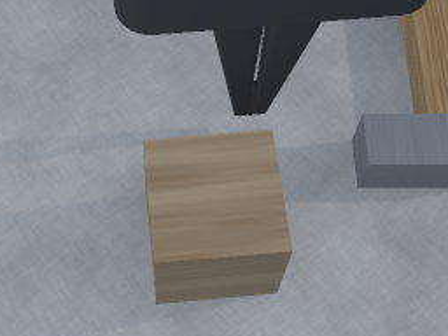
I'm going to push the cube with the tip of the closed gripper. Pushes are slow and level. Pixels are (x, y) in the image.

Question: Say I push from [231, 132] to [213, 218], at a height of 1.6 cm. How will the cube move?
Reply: It slides along with almost no turn.
